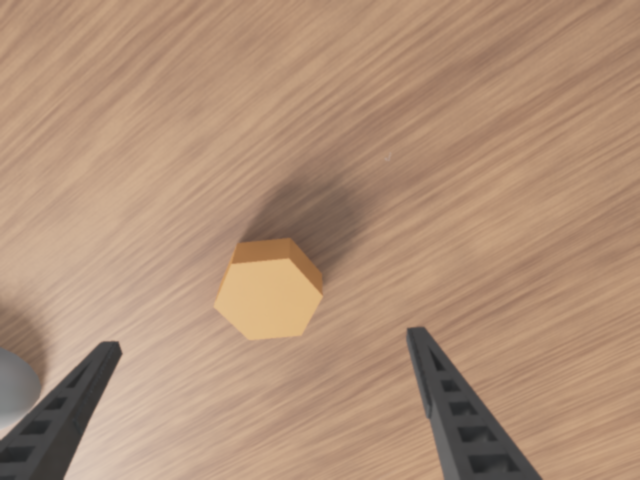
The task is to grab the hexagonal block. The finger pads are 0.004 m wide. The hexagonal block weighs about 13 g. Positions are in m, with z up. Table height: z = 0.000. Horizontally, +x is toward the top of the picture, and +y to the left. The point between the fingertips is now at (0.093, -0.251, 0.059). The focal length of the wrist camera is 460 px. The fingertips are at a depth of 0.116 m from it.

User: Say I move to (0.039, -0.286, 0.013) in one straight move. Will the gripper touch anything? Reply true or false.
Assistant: false

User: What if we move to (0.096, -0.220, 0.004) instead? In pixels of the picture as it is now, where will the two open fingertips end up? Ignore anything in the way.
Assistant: (86, 233) and (290, 223)

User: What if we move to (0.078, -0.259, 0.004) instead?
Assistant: (204, 275) and (396, 266)

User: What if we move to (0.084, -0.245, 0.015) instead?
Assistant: (155, 277) and (363, 267)
